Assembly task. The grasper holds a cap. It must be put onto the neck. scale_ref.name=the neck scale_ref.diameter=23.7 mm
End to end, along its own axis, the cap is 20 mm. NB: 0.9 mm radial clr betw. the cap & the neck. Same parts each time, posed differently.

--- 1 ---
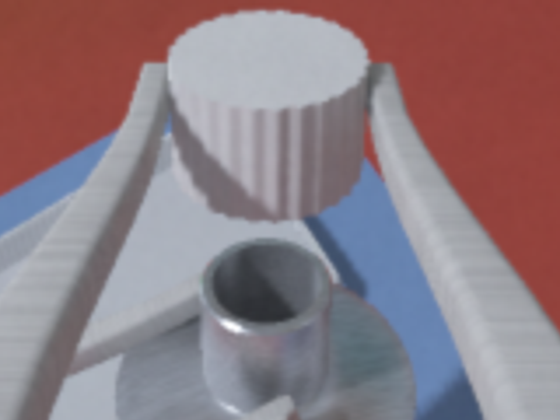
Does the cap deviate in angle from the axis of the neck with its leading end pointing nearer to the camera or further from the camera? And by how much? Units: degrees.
0°

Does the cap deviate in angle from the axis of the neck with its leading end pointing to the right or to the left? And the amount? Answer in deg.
0°

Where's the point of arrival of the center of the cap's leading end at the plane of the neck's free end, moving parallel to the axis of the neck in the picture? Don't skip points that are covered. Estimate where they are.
(267, 280)

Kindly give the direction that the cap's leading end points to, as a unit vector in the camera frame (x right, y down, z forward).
[-0.01, 0.91, 0.41]

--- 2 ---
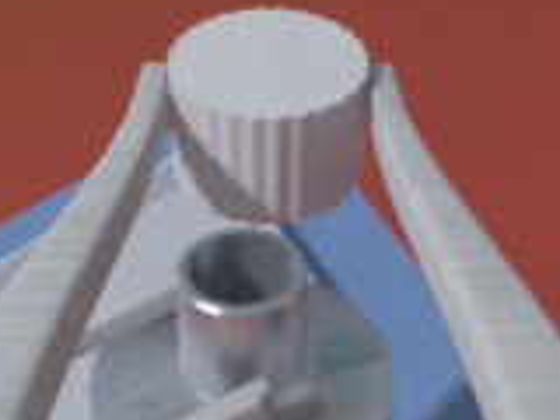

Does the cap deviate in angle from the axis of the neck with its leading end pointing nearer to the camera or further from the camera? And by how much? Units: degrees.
further, 8°

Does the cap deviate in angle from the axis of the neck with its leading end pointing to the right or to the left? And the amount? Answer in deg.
0°

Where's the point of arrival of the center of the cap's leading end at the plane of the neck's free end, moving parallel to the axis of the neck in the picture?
(267, 272)

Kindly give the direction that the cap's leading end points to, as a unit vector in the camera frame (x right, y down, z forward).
[-0.01, 0.88, 0.47]
